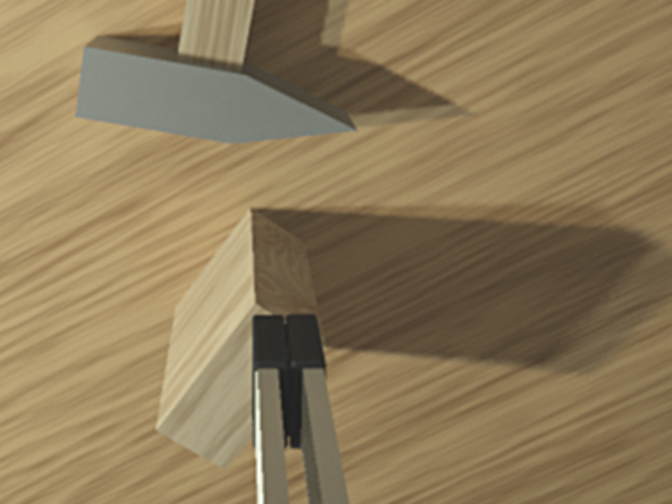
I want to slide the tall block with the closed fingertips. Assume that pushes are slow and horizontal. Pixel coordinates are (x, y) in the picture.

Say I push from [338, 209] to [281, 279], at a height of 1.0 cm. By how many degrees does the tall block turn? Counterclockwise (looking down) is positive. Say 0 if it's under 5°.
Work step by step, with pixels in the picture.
In the picture, it goes mostly down.
The center of mass is at [239, 324]. Projected to the push's height, it's at [239, 284].
The push's line passes right of the center of mass.
Pushing down, right of the center of mass, turns it clockwise.
Answer: -14
